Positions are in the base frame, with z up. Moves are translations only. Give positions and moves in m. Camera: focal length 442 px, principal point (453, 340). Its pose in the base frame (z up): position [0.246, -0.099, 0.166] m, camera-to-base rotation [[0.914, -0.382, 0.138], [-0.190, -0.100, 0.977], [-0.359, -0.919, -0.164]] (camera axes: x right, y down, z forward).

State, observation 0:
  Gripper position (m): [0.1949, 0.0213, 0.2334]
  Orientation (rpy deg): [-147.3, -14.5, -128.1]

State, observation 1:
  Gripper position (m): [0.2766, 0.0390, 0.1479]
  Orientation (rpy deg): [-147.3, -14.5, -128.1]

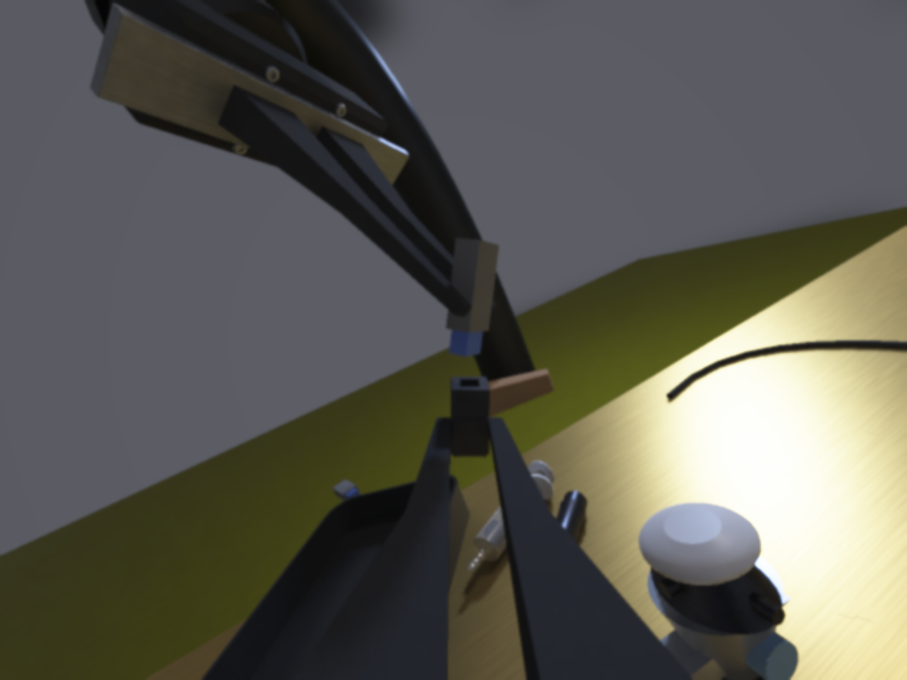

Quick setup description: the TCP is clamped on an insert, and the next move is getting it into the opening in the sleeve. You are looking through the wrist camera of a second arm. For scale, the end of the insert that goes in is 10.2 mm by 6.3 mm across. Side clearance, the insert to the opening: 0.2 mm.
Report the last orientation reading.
[-147.3, -14.5, -128.1]
